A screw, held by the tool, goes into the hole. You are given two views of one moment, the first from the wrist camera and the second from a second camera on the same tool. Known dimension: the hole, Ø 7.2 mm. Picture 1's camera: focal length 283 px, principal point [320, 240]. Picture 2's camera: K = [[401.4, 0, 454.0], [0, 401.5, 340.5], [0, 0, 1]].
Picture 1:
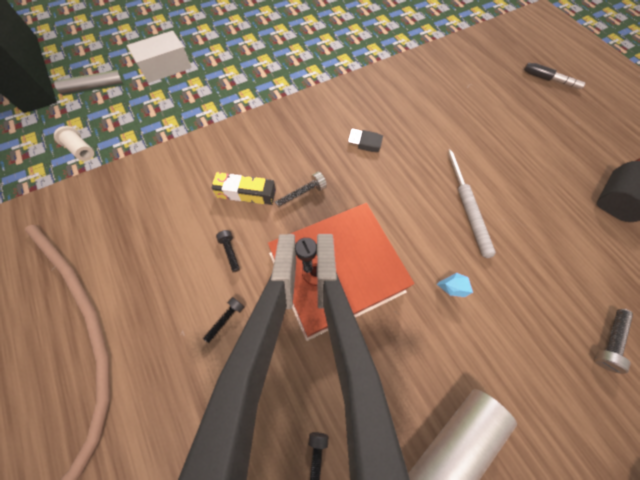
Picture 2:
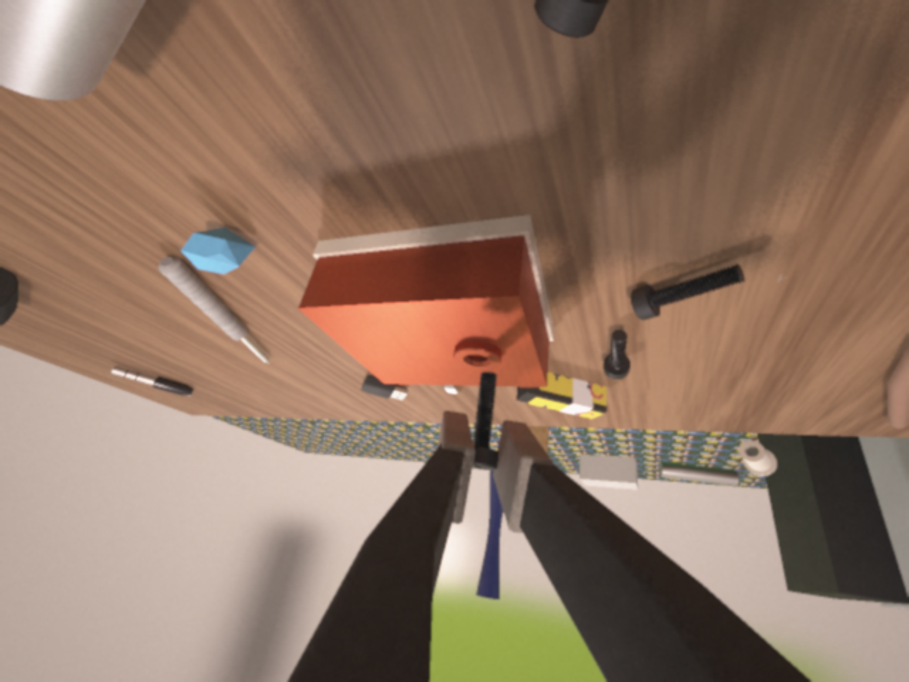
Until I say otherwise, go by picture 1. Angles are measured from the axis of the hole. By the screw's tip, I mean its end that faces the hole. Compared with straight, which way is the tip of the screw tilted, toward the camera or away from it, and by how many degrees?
Toward the camera, 4°

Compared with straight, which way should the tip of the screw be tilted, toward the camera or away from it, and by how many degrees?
Away from the camera, 4°

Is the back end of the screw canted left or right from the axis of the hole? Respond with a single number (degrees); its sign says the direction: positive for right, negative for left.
-1
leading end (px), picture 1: [307, 268]
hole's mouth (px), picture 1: [315, 270]
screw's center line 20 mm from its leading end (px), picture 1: [306, 255]
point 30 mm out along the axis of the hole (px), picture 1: [316, 254]
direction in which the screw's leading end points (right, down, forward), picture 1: [-0.01, 0.44, 0.90]
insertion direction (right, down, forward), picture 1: [-0.03, 0.38, 0.92]
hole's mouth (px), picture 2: [477, 360]
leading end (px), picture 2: [489, 374]
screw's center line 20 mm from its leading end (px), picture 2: [482, 432]
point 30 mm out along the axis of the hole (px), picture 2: [464, 448]
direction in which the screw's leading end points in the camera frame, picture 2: [0.14, -0.91, 0.40]
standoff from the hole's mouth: 4.0 mm
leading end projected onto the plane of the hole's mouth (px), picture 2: [490, 363]
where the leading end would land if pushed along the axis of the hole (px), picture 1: [307, 270]
